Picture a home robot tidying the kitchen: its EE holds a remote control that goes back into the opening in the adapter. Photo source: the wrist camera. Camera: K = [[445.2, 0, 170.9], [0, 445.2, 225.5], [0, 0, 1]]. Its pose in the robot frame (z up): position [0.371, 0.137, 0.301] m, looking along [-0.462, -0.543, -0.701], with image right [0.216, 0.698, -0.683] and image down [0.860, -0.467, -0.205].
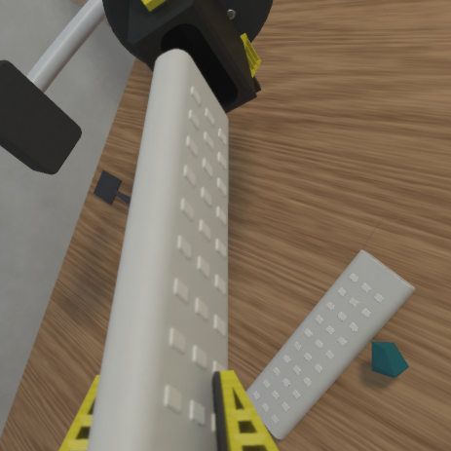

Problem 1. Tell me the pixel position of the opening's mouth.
(201, 70)
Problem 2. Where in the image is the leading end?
(193, 94)
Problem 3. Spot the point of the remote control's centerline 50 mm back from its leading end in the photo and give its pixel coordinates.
(185, 196)
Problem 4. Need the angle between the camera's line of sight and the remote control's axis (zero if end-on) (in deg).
36°
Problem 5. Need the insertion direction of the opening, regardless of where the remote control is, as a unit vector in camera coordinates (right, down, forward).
[-0.03, -0.79, 0.61]
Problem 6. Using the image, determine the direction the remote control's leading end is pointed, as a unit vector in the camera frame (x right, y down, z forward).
[0.08, -0.79, 0.60]
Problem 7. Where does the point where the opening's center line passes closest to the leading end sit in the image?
(204, 93)
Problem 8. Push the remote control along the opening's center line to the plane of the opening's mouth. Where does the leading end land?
(191, 71)
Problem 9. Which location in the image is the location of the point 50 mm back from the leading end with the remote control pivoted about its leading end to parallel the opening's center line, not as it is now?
(204, 195)
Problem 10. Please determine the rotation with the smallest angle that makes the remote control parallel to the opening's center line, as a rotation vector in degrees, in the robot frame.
[-1, 4, 5]
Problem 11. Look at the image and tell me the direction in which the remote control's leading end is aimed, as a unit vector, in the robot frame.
[-0.94, 0.10, -0.32]
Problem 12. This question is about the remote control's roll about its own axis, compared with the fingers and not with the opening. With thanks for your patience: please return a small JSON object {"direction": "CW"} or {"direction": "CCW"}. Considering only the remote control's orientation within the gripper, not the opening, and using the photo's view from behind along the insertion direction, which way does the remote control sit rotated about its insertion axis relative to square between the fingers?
{"direction": "CCW"}
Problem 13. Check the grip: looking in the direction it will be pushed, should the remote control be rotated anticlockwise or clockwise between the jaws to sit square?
It should be rotated clockwise between the jaws.
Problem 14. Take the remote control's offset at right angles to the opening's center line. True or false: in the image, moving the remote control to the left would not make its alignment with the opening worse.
False
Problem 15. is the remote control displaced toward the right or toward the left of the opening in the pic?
toward the left
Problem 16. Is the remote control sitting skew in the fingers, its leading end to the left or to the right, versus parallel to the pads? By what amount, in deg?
Right, 6°
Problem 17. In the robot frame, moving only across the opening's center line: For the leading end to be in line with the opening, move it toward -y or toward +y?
+y
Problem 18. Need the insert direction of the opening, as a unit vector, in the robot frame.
[-0.97, 0.01, -0.25]
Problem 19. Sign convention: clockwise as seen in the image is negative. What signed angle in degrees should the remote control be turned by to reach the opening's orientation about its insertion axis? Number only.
3
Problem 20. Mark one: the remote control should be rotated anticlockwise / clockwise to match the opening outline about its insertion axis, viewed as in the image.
anticlockwise
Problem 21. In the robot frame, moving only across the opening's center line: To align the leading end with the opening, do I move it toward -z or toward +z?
-z
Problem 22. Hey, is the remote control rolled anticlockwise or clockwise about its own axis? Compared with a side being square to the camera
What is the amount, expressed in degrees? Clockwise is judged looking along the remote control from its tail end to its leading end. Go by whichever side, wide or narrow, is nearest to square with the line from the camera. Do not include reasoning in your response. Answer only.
Anticlockwise, 33°
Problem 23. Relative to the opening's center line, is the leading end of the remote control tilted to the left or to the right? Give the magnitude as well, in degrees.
Right, 7°
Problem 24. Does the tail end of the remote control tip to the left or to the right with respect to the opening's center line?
Left
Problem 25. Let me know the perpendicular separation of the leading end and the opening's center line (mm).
4.0 mm
